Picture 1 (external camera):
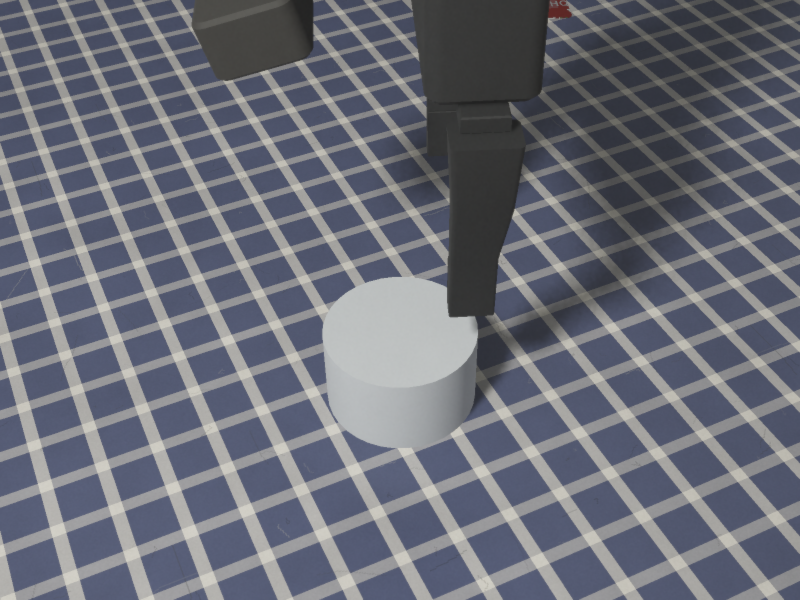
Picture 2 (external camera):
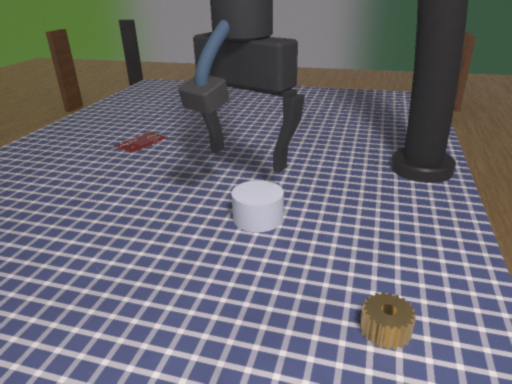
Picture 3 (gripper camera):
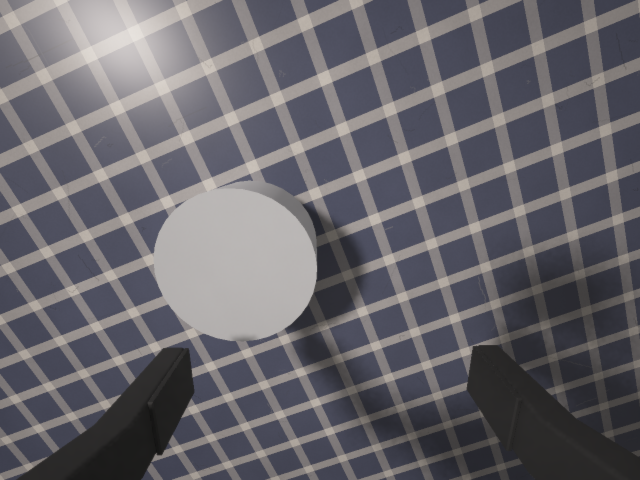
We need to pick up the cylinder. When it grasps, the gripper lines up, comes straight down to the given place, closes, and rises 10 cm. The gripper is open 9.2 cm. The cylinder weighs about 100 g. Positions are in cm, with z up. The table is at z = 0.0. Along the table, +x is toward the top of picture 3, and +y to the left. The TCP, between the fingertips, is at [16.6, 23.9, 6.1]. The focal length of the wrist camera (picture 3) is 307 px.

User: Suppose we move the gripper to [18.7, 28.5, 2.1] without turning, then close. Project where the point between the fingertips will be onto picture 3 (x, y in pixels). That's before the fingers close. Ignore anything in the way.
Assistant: [221, 268]

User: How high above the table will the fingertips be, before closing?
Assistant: 2.1 cm

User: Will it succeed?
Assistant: Yes.
